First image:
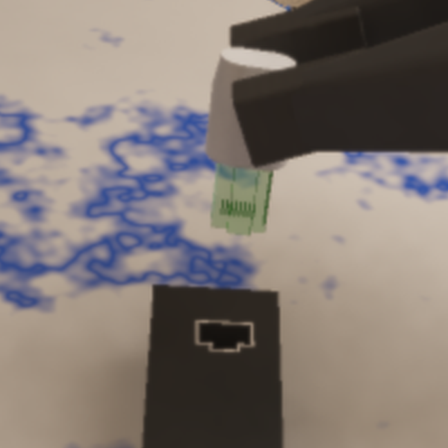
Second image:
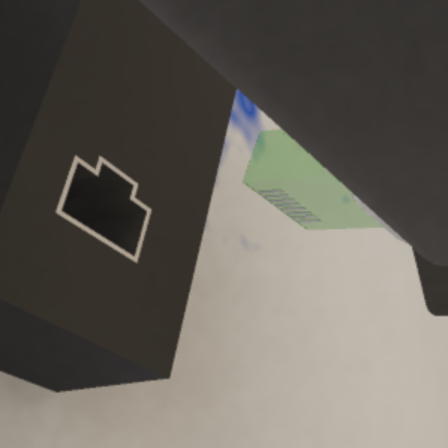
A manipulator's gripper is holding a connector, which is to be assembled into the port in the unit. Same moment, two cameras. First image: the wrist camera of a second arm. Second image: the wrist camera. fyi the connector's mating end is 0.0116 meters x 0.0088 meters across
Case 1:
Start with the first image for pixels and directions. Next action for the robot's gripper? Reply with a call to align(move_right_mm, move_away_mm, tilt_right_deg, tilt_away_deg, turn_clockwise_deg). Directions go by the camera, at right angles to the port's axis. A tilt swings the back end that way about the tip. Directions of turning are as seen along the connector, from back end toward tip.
align(-1.6, -2.6, -4, -11, 2)
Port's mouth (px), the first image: (224, 333)
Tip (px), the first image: (237, 224)
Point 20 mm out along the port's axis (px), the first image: (228, 262)
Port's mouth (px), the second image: (106, 211)
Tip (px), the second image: (283, 182)
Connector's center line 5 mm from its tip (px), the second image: (316, 180)
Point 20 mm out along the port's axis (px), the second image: (235, 184)
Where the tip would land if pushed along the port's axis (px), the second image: (91, 221)
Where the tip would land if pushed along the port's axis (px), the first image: (231, 326)
